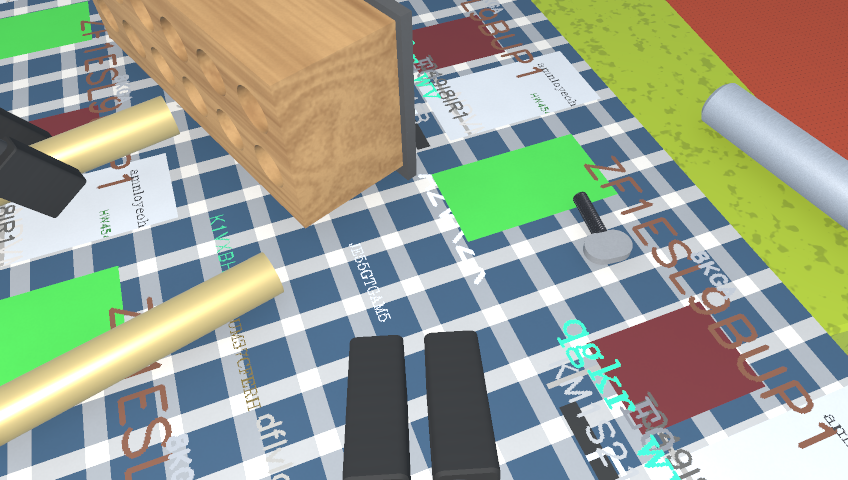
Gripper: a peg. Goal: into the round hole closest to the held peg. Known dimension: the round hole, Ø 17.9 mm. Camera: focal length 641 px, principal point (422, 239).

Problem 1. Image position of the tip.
(170, 114)
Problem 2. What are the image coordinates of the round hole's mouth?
(195, 96)
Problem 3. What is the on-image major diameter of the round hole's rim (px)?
47
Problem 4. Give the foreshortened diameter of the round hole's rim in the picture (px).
11
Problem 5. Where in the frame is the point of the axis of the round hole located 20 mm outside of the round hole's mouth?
(150, 119)
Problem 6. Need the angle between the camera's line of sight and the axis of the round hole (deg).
76
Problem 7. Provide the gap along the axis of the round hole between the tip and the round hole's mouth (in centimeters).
1.2
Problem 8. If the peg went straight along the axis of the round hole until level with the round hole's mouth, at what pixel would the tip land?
(197, 101)
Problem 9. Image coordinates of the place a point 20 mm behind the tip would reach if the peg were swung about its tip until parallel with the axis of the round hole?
(124, 138)
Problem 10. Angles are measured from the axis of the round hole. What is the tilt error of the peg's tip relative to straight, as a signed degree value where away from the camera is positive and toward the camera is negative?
-8°
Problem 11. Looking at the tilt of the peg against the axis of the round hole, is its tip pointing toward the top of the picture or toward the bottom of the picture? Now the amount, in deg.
5° down
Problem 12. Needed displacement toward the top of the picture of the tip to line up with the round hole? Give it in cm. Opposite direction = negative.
+0.2
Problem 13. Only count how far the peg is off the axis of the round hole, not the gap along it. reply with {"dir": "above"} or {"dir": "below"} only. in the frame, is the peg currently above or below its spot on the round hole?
{"dir": "below"}
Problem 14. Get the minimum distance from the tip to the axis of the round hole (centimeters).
0.2
